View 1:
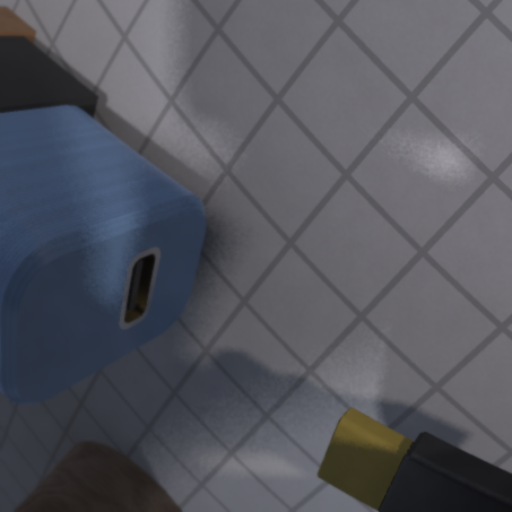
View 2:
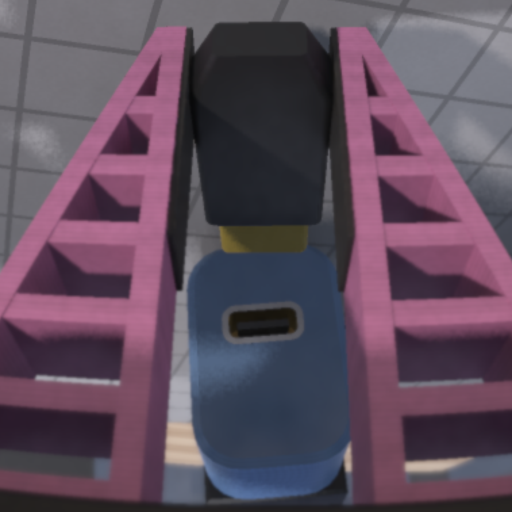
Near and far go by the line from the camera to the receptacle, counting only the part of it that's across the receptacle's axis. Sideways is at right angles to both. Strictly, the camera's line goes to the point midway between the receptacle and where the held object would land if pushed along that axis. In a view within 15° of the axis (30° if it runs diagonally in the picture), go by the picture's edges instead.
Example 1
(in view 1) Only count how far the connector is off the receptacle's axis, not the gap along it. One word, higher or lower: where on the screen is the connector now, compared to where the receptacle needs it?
lower
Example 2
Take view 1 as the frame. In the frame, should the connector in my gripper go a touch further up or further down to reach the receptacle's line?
up
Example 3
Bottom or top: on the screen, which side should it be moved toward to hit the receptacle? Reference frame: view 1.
top
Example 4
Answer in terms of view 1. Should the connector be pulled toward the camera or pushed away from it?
pushed
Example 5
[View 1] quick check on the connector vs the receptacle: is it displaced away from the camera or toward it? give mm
toward the camera, 2.0 mm
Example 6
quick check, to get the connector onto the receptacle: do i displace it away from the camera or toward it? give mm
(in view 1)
away from the camera, 2.0 mm
